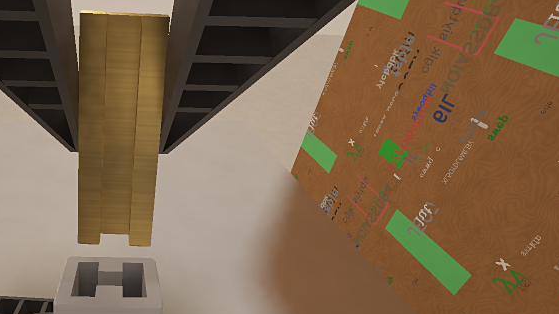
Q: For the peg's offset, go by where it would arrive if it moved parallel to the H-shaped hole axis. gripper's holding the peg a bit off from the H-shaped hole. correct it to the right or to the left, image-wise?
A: to the left

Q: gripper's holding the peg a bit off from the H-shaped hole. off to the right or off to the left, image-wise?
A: to the right

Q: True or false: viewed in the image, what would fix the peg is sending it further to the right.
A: False

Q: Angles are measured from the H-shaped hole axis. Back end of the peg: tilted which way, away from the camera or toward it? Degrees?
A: Toward the camera, 8°

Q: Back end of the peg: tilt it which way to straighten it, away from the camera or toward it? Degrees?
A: Away from the camera, 8°

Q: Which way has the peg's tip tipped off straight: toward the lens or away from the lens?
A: Away from the lens, by 8°.

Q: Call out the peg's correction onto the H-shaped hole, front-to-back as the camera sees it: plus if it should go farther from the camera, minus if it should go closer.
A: -3.9 mm
